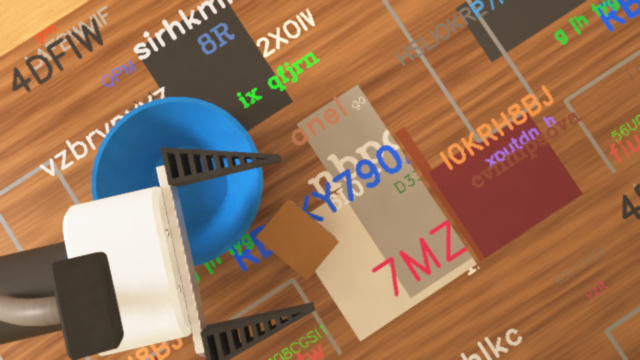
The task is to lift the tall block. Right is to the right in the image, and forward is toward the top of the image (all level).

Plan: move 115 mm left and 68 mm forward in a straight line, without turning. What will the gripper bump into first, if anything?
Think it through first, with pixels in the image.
Path of the gripper's tip: (297, 231) to (116, 123)
Height above the table: 95 mm to 95 mm
Nothing is in the way.
Answer: Nothing
